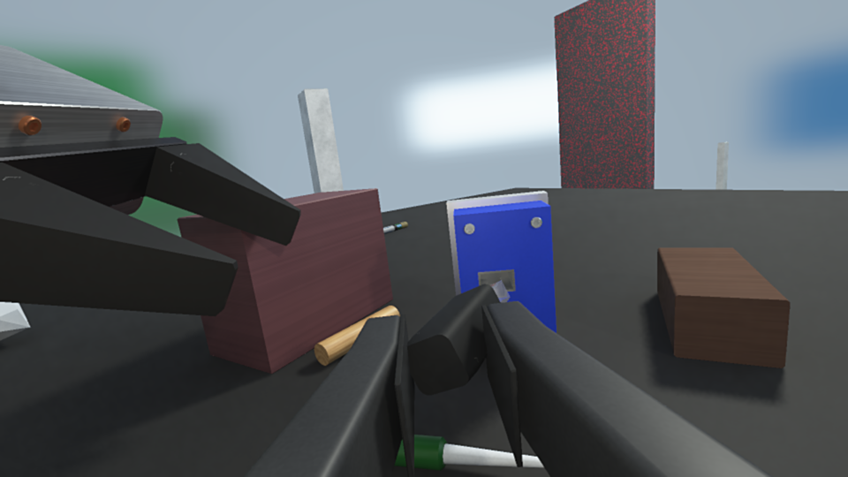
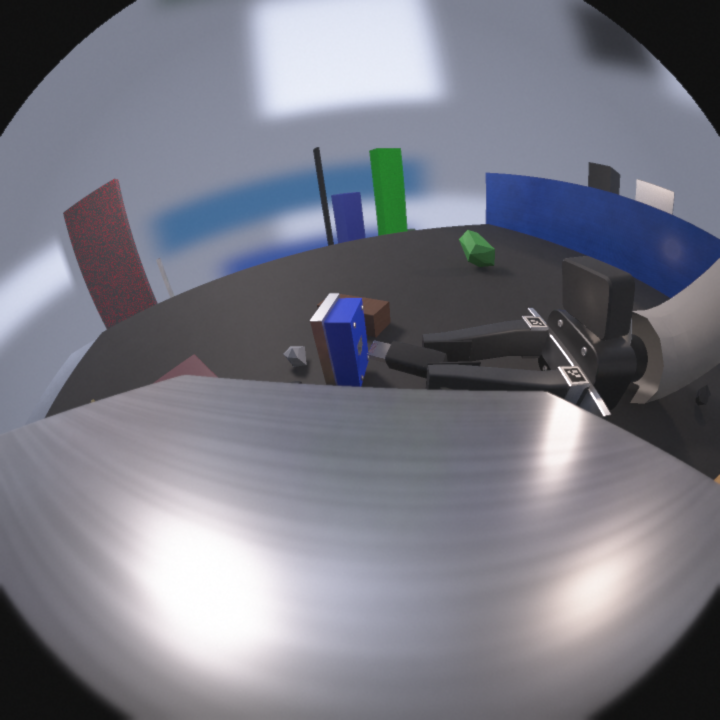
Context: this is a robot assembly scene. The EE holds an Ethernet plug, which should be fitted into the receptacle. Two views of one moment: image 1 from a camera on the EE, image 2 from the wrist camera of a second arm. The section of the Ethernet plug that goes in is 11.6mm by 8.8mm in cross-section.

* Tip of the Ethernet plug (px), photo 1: (492, 294)
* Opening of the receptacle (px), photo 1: (496, 281)
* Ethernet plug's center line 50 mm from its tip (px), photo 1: (437, 361)
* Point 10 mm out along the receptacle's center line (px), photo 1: (499, 290)
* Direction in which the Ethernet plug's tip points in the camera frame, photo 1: [0.43, -0.21, 0.88]
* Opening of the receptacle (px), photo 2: (360, 345)
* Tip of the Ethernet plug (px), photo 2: (371, 349)
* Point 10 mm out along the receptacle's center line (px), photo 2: (373, 345)
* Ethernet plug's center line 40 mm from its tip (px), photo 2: (425, 363)
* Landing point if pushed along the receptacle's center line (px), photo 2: (359, 349)
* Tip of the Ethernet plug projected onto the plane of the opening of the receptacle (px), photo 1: (490, 285)

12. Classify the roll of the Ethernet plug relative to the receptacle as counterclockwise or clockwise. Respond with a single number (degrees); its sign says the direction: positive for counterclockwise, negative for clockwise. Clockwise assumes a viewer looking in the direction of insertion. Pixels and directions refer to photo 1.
24

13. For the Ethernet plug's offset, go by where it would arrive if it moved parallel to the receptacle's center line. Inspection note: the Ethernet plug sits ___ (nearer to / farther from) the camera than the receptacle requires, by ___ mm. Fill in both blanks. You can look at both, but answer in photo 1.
Farther from, 1.1 mm

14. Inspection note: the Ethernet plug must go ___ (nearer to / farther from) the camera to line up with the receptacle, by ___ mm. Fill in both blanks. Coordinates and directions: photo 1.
Nearer to, 1.1 mm

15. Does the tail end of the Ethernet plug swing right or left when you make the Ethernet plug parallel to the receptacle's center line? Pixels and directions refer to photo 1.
Right

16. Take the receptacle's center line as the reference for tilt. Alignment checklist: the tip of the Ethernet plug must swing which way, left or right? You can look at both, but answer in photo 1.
left

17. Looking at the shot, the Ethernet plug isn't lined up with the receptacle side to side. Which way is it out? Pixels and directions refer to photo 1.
Left

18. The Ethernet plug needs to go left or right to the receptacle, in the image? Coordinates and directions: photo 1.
Right
